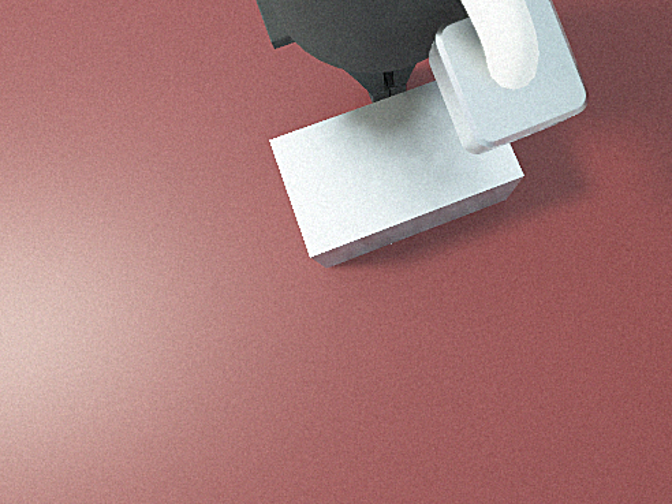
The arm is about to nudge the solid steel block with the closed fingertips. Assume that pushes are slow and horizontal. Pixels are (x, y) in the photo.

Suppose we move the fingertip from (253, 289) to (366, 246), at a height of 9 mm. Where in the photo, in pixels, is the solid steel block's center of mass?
(397, 172)

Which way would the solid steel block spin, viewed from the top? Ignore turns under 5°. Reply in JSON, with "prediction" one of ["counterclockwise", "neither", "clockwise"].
{"prediction": "counterclockwise"}
